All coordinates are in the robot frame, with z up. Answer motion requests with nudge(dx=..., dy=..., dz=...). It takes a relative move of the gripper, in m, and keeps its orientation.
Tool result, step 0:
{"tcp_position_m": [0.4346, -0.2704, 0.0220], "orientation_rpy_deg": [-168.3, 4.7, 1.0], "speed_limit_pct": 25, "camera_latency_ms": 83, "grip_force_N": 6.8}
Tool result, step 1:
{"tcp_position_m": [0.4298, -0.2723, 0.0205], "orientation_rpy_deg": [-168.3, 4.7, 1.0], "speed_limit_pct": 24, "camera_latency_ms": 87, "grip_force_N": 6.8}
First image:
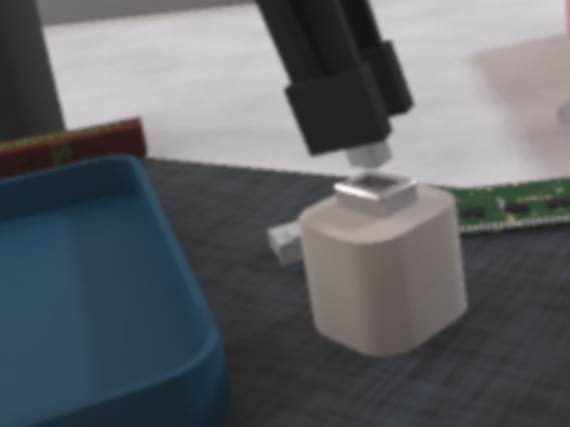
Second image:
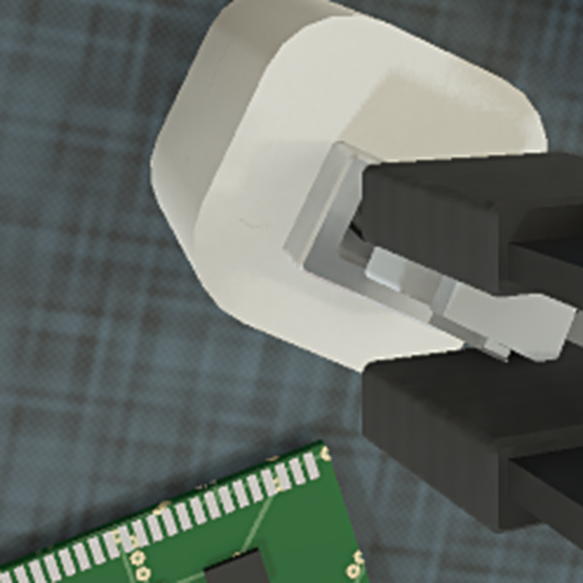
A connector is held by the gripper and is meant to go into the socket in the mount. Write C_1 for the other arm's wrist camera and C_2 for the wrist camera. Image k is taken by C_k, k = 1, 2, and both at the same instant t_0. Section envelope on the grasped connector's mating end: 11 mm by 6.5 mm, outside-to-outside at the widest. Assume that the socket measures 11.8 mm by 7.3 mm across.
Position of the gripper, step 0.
[0.4346, -0.2704, 0.0220]
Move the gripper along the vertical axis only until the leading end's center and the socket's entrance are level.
nudge(dx=0.0000, dy=0.0000, dz=-0.0054)
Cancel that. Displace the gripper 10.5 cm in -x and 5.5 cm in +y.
nudge(dx=-0.1050, dy=0.0550, dz=0.0000)
